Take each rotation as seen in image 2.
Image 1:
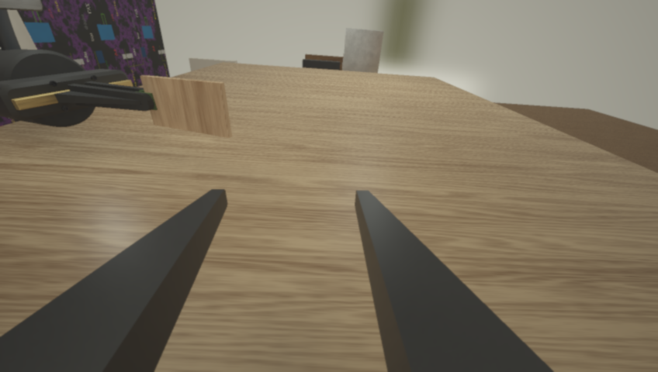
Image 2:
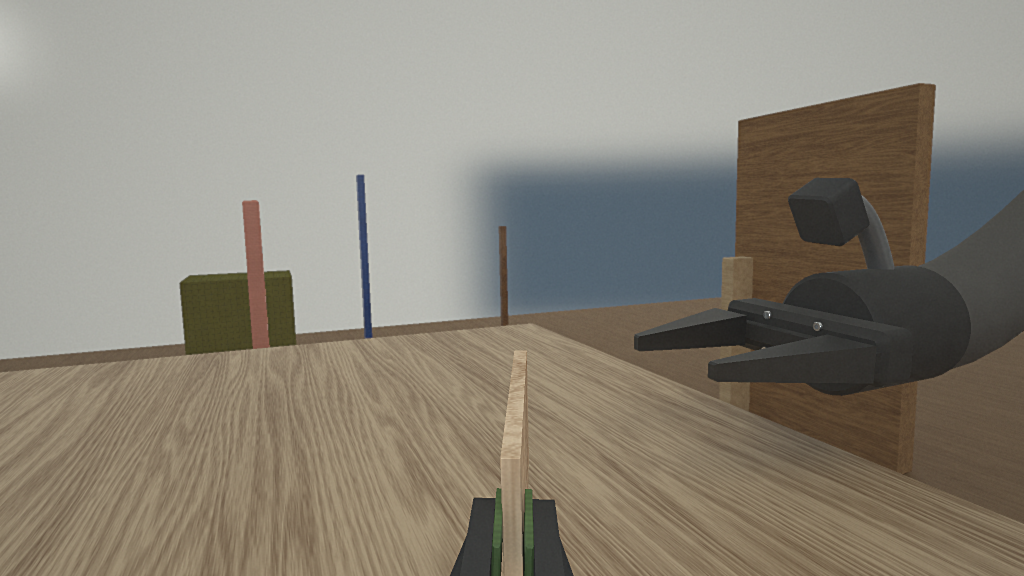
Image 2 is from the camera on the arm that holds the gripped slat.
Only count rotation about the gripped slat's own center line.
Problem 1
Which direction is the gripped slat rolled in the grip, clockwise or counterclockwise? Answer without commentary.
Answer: counterclockwise
